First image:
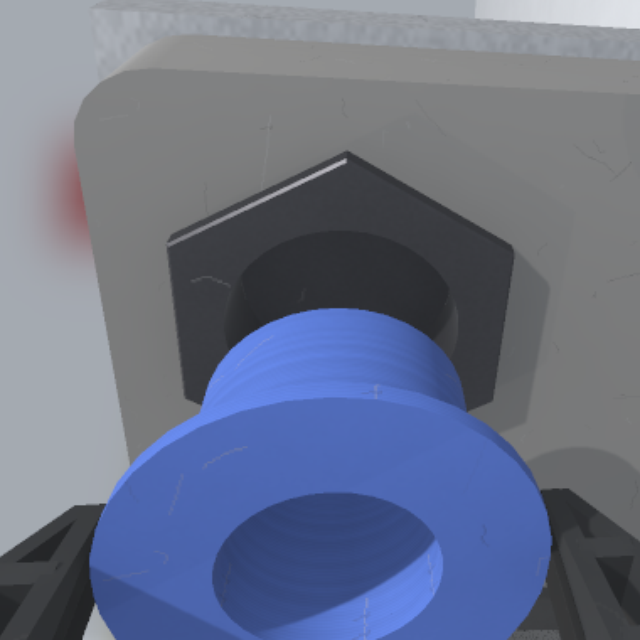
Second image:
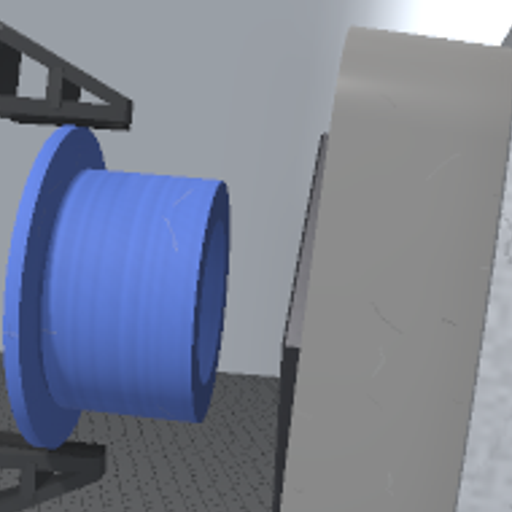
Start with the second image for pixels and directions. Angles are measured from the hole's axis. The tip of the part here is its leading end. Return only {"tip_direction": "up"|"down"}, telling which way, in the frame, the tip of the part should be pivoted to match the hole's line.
{"tip_direction": "down"}
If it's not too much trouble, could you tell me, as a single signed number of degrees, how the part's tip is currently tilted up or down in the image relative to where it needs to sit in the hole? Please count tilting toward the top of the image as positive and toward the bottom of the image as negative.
+2.4°
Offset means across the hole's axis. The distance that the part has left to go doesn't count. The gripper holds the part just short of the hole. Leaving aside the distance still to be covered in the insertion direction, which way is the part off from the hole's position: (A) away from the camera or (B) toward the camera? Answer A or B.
A
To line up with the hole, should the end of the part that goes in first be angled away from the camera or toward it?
toward
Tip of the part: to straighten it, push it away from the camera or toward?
Toward
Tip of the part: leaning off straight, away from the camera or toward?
Away
